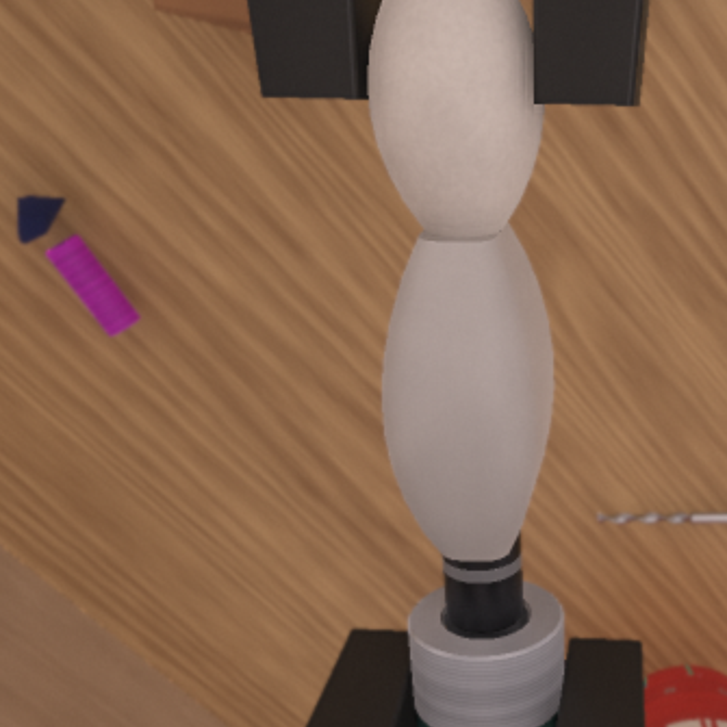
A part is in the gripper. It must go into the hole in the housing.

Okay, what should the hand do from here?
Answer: It's lined up and straight, so guide it straight in.
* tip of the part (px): [485, 613]
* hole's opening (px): [486, 614]
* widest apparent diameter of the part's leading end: 74 px
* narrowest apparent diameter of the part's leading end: 38 px
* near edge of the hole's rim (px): [487, 637]
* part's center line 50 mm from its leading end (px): [463, 216]
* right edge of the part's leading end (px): [521, 610]
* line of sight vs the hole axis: 58°
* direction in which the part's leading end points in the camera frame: [-0.01, 0.90, 0.44]
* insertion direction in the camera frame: [-0.01, 0.90, 0.44]
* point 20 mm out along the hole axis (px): [478, 471]
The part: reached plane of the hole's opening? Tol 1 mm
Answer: yes
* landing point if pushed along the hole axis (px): [485, 614]
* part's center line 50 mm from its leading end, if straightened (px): [464, 216]
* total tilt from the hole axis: 0°
